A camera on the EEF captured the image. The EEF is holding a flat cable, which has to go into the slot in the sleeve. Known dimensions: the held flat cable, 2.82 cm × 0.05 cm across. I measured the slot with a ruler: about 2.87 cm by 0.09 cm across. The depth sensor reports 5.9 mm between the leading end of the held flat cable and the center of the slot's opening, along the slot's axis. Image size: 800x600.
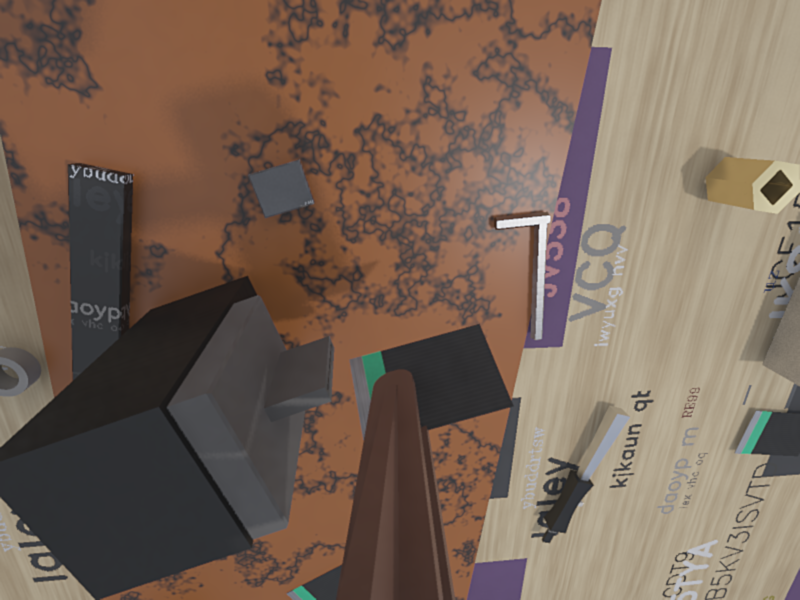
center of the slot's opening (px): [330, 365]
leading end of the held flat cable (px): [356, 400]
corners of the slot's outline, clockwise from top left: [331, 343], [332, 345], [329, 391], [327, 388]
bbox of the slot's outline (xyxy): [327, 343, 332, 391]
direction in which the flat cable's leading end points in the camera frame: [-0.96, 0.27, -0.01]
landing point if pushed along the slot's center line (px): [337, 407]
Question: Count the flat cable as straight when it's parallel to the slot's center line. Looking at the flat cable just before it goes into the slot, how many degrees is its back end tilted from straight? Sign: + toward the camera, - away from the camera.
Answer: -2°
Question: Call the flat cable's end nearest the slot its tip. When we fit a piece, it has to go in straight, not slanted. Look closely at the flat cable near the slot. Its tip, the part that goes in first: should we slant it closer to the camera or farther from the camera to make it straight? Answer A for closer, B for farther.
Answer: B
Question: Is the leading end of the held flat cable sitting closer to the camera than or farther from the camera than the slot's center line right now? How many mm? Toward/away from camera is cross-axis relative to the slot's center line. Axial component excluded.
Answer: closer, 8.1 mm
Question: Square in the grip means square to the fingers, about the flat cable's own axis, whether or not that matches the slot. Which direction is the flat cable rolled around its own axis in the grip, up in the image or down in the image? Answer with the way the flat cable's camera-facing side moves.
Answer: down
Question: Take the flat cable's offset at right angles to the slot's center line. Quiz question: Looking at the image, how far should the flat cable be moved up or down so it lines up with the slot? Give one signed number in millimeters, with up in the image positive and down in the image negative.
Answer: +12.6 mm
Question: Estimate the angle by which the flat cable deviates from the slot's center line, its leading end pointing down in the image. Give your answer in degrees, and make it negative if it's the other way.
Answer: -3
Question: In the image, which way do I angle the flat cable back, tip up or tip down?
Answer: Tip down
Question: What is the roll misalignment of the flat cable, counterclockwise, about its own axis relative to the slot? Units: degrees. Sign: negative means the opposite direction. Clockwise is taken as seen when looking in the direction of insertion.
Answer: 30
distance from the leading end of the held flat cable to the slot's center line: 15.0 mm
